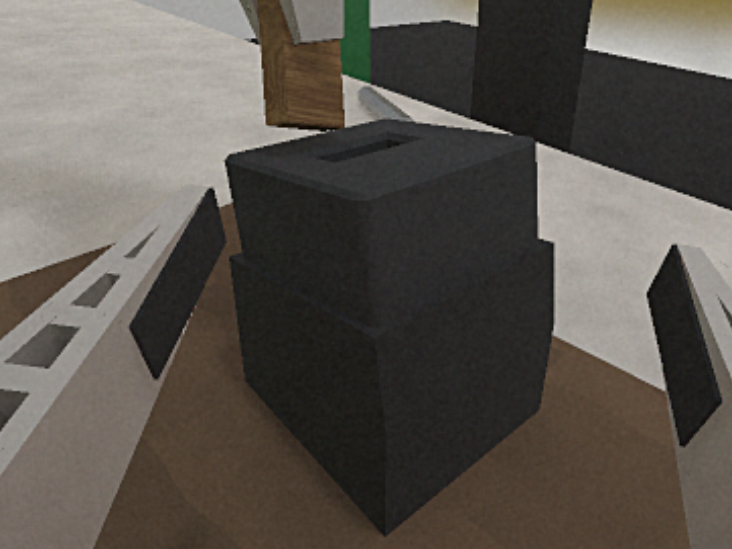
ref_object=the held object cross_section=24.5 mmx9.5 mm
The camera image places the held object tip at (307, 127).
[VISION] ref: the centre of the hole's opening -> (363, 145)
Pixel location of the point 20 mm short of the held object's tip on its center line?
(303, 62)

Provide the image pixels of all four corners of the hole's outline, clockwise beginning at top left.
(307, 153), (386, 133), (416, 138), (336, 160)

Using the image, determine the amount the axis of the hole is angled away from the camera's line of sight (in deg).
77.6°

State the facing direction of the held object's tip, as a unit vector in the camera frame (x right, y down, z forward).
[0.06, 1.00, 0.01]

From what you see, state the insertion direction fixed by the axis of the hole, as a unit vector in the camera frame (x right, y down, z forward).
[0.07, 0.94, 0.32]

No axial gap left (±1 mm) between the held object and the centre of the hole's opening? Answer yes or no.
no

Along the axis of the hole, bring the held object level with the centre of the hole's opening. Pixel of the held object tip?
(310, 149)

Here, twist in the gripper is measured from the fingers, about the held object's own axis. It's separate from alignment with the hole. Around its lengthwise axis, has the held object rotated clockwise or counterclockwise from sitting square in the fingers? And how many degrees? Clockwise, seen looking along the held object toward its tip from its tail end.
counterclockwise, 17.9°

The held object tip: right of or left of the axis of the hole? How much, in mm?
left, 16.2 mm

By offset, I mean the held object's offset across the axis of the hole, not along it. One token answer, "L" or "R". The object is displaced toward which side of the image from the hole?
L

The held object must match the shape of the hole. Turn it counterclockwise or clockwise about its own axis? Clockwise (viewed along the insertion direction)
clockwise

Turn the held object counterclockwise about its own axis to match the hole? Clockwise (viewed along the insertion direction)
no

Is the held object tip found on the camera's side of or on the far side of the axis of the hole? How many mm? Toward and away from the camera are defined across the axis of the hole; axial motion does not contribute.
Unclear from this view: probably between 5.0 mm to the camera's side and 8.0 mm to the far side. I'd look again from closer, or from another side.

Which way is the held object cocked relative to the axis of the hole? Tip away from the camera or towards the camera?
towards

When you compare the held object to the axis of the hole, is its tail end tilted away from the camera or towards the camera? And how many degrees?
away, 17.9°

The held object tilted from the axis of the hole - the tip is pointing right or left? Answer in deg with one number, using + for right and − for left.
-3.8

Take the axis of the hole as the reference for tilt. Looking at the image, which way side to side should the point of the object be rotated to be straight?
Right
